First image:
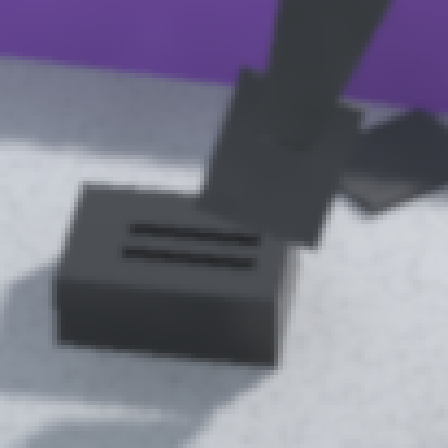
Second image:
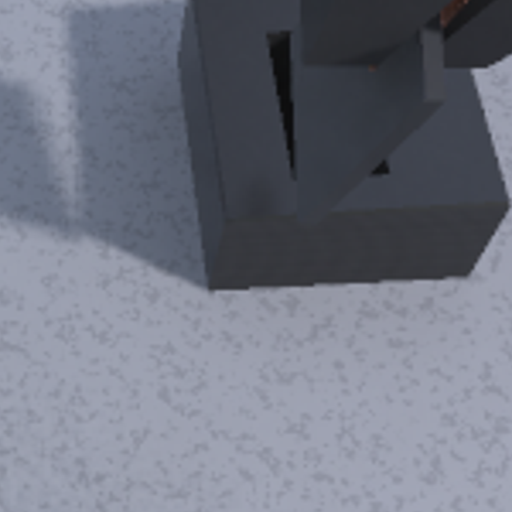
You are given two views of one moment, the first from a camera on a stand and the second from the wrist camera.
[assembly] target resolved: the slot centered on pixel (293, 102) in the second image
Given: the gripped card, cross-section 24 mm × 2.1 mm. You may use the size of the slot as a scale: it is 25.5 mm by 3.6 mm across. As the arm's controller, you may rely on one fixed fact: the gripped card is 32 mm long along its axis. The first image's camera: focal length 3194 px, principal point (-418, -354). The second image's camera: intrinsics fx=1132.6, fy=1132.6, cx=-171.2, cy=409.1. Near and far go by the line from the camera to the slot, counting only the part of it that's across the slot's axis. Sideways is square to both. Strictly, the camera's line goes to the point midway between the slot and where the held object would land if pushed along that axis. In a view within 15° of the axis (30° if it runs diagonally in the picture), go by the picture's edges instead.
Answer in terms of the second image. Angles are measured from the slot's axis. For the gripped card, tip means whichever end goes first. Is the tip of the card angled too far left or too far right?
Too far left
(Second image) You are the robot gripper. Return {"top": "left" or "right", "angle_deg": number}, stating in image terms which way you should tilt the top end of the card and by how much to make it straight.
{"top": "left", "angle_deg": 12}
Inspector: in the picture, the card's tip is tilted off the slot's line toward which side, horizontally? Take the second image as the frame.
Left
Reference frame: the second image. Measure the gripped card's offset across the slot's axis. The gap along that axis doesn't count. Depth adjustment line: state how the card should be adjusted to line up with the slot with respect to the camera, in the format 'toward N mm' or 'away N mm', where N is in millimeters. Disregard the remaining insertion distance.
away 13 mm
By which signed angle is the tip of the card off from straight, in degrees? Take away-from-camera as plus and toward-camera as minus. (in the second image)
+13°
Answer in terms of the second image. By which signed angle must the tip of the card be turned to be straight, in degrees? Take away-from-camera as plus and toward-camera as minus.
-13°
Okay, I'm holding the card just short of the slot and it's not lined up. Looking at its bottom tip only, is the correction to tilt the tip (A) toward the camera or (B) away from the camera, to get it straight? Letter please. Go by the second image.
A
